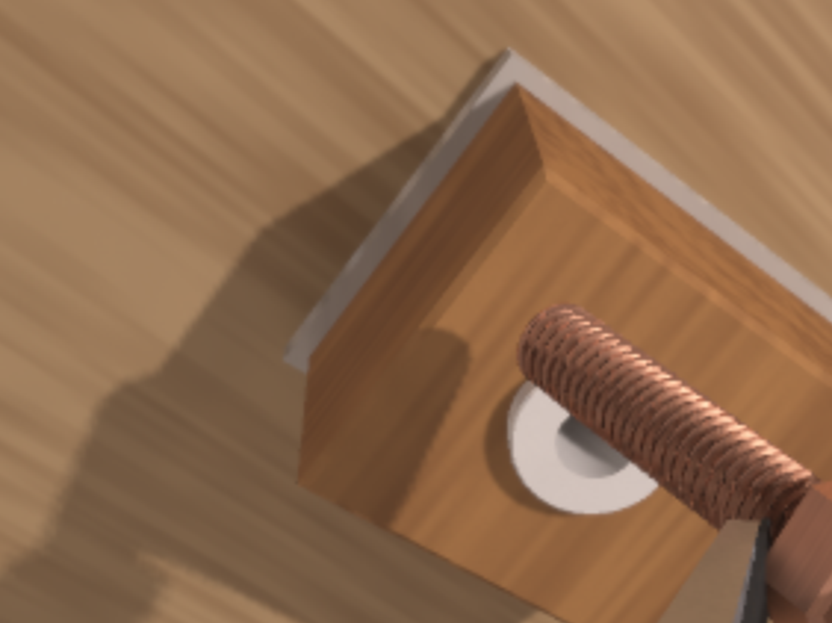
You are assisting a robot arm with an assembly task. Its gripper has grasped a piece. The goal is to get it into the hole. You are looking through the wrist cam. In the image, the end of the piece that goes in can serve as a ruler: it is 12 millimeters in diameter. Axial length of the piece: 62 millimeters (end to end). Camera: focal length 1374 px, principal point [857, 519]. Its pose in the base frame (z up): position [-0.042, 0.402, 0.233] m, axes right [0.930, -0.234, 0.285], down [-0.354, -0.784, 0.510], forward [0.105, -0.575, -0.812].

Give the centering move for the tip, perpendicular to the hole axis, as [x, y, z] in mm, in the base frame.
[-0.7, -24.2, 0.0]
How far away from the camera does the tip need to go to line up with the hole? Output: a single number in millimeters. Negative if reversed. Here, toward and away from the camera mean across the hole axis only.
24.1
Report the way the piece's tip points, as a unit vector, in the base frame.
[-0.41, 0.24, -0.88]
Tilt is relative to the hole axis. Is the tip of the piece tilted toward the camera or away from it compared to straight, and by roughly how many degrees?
Toward the camera, 12.4°
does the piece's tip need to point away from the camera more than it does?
yes
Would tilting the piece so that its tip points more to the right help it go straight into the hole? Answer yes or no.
yes
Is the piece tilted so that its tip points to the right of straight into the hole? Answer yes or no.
no
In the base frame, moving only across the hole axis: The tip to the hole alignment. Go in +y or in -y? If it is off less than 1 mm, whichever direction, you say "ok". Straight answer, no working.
-y
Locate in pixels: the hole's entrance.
[597, 442]
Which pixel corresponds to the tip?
[553, 343]
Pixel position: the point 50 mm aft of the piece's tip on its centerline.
[811, 537]
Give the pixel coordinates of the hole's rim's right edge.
[637, 431]
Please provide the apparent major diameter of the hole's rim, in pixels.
84 px
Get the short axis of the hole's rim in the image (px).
73 px
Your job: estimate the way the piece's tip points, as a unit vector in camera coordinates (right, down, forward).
[-0.69, -0.50, 0.53]
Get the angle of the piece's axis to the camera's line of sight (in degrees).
43.5°
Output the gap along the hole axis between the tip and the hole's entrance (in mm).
15.5 mm
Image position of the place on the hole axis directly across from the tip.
[611, 493]
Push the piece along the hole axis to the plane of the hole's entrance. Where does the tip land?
[542, 297]
